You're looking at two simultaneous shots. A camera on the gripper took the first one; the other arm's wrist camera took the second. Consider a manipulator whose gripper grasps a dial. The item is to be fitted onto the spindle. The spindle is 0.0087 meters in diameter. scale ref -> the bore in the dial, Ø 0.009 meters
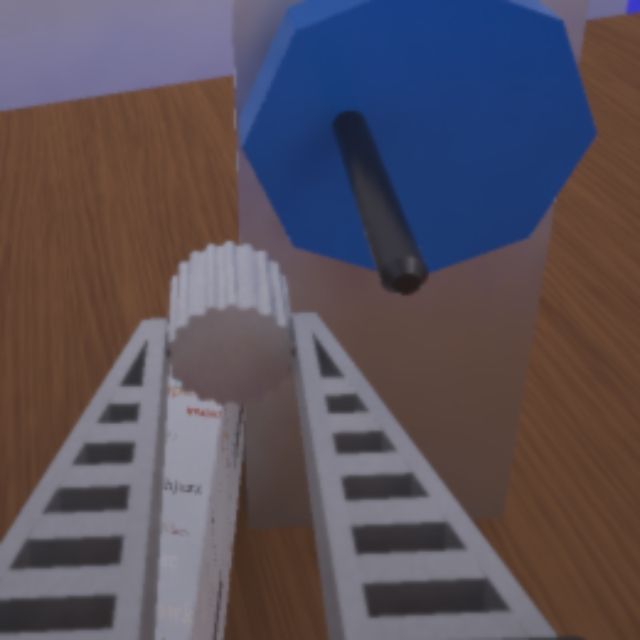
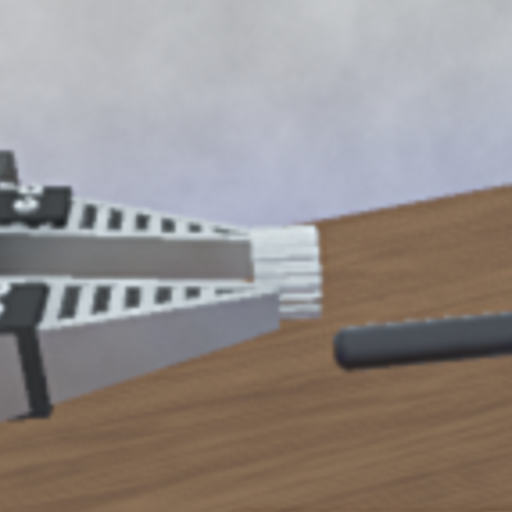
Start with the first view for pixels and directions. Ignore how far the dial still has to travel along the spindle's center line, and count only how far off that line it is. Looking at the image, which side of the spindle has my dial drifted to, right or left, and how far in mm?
Left, 30.7 mm
